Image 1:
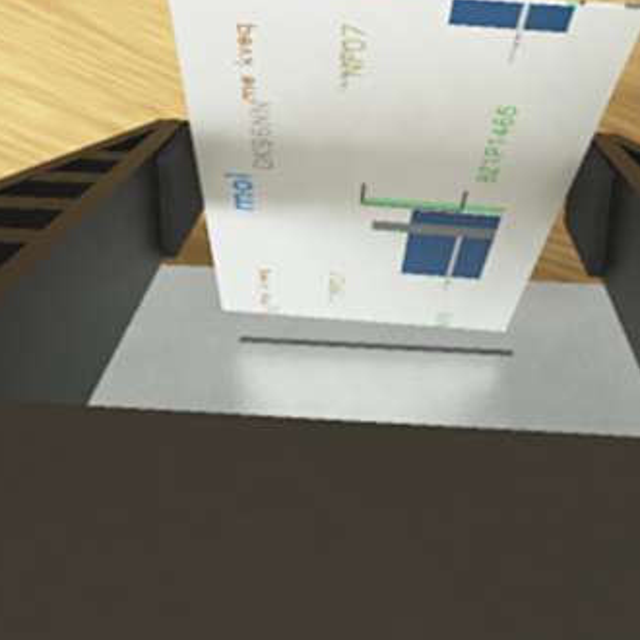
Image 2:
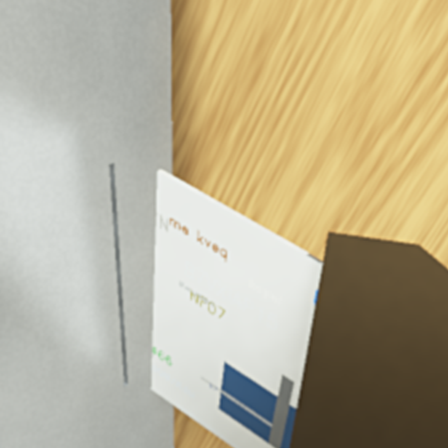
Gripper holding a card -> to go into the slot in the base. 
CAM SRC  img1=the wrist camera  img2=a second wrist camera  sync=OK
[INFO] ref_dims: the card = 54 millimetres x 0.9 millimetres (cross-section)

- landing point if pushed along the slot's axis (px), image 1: [363, 339]
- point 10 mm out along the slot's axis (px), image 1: [375, 322]
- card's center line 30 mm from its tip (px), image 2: [267, 365]
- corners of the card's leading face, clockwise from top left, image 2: [156, 177], [160, 176], [153, 382], [151, 384]

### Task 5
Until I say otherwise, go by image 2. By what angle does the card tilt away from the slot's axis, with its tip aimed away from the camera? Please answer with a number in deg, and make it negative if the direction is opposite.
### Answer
-1.0
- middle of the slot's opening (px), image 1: [375, 346]
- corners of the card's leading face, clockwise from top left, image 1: [230, 306], [497, 326], [497, 331], [230, 310]
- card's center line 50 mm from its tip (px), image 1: [382, 171]
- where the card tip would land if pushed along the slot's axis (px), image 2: [124, 276]

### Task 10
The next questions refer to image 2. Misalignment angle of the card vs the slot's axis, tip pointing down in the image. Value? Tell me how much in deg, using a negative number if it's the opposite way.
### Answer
-4.1

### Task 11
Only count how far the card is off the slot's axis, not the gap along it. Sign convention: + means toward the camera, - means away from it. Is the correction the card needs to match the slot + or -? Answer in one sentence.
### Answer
The correction is -.

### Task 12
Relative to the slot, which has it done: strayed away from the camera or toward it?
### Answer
toward

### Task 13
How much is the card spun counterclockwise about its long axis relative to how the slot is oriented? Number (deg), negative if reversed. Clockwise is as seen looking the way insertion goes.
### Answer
0.0
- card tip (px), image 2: [155, 292]
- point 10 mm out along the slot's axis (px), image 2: [155, 307]
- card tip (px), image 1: [363, 318]
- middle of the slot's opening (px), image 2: [119, 288]
